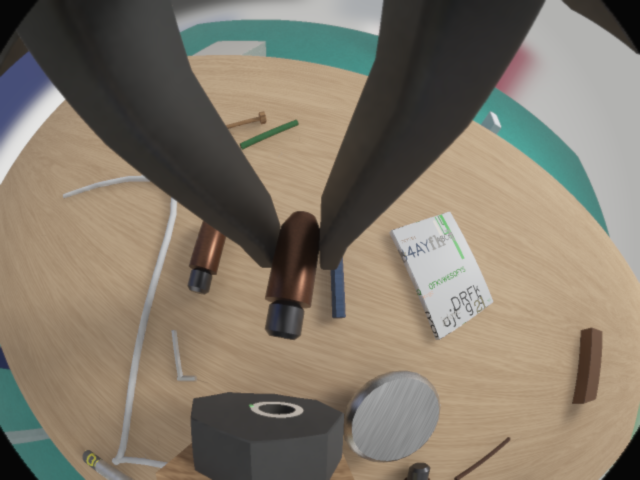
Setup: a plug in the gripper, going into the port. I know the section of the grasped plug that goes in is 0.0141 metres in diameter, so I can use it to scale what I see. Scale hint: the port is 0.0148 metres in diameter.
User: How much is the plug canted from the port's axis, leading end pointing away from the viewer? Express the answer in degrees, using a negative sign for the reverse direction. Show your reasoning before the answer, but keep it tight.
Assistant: If it were straight, the plug would be seen about 89° from end-on
It's seen about 91° from end-on
Its back end leans 91 - 89 = 2° away from the viewer, so its leading end points toward the viewer
=> -2
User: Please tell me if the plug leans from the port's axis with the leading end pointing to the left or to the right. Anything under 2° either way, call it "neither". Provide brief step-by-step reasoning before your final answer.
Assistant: Leading end at (281, 338)
50 mm back along its center line: (302, 223)
If it were straight, that would be at (290, 220)
The difference has a component of 12.5 px to the right
At about 2.24 px/mm, that's 12.5 / 2.24 = 5.6 mm
Its back end leans asin(5.6 / 50) = 6° that way, so its leading end points to the left
=> Left
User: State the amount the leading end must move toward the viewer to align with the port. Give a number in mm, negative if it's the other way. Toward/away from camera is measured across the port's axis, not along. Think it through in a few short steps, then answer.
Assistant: Leading end at (281, 338), port at (276, 408)
Gap along the axis ≈ 29.9 mm
Pushed straight in, it lands at (279, 412)
Its miss has a component of 3.1 px toward the viewer
Scale that way ≈ 0.76 px/mm
Offset = 3.1 / 0.76 = 4.1 mm
=> -4.1
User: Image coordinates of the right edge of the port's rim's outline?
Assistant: (295, 409)
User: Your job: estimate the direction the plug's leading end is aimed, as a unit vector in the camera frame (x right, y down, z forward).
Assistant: [-0.13, 0.88, -0.45]
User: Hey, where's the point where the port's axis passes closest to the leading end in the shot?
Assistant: (279, 337)
